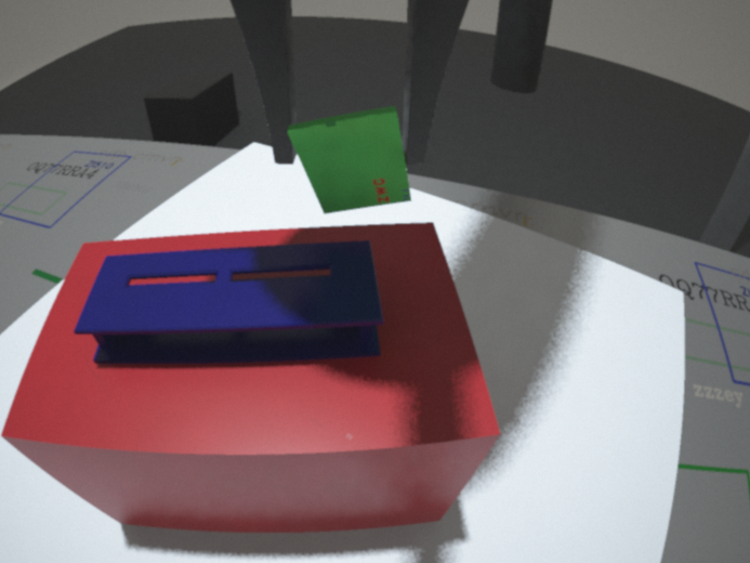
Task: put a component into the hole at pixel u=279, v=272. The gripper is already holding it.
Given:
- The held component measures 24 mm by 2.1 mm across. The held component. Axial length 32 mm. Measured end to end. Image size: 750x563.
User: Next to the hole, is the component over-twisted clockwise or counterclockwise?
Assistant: clockwise

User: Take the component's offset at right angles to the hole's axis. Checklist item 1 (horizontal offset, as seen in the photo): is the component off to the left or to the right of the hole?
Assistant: Right

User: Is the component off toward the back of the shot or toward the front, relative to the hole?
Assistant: Toward the back

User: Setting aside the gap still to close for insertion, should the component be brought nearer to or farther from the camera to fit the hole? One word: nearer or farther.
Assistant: nearer

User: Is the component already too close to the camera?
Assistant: No

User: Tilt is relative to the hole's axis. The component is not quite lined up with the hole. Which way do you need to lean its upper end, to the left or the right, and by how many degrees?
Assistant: To the right, 13°

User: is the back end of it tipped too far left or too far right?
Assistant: left

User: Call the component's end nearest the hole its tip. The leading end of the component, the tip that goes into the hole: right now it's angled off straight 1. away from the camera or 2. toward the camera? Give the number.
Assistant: 1
